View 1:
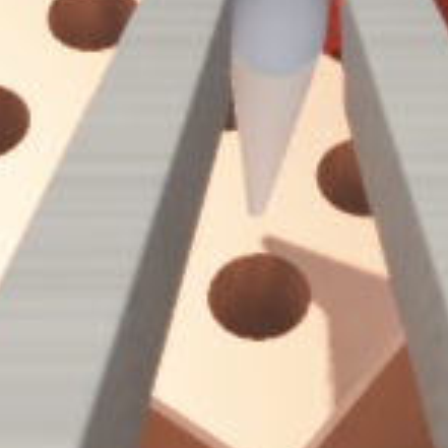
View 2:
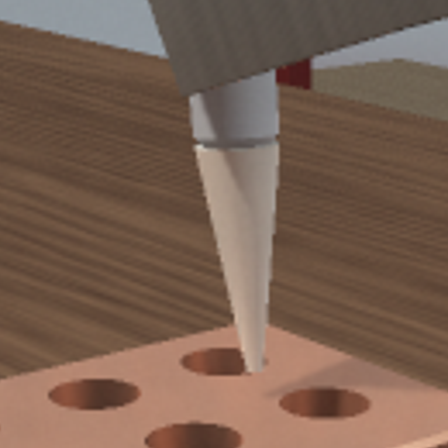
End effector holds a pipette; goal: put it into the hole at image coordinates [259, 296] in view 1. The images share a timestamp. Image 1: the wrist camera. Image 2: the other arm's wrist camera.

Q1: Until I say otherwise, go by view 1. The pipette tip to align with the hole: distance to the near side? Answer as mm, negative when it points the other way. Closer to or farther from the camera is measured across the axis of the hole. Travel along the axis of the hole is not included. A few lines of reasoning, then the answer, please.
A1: View 1: lower end at [255, 211], hole at [259, 296]
View 2: lower end at [254, 370], hole at [325, 403]
Let g be the gap along the axis, d the offset away from view 1's camera, and s the offset to the right in view 1
s ≈ -0.2 mm
In view 1 it looks 8.1 mm out along the axis: 0.55 g + 0.83 d = 8.1
In view 2 it looks 3.3 mm out along the axis: 0.94 g + 0.06 d + 0.33 s = 3.3
Solving: g = 3.1 mm, d = 7.7 mm
Answer: 7.7

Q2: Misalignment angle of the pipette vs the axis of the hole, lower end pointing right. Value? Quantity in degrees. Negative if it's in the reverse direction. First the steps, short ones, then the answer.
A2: Lower end at [255, 211]
20 mm back along its center line: [272, 67]
If it were straight, that would be at [253, 81]
The difference has a component of 18.9 px right
At about 11.05 px/mm, that's 18.9 / 11.05 = 1.7 mm
Its top leans asin(1.7 / 20) = 5° that way, so its lower end points left
Answer: -5

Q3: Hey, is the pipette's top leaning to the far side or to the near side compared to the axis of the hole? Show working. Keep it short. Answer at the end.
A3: Lower end at [255, 211]
20 mm back along its center line: [272, 67]
If it were straight, that would be at [253, 81]
The difference has a component of 14.8 px to the far side
At about 8.6 px/mm, that's 14.8 / 8.6 = 1.7 mm
Its top leans asin(1.7 / 20) = 5° that way, so its lower end points to the near side
Answer: far side

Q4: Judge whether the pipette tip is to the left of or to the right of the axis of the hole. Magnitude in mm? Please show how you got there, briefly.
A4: Lower end at [255, 211], hole at [259, 296]
Gap along the axis ≈ 3.1 mm
Pushed straight in, it lands at [256, 230]
Its miss has a component of 1.8 px left
Scale that way ≈ 10.37 px/mm
Offset = 1.8 / 10.37 = 0.2 mm
Answer: left, 0.2 mm
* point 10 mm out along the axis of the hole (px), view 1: [258, 235]
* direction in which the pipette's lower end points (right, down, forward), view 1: [-0.08, 0.74, 0.67]
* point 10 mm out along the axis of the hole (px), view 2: [325, 312]
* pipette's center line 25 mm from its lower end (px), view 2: [235, 126]
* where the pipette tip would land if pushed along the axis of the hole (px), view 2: [255, 397]
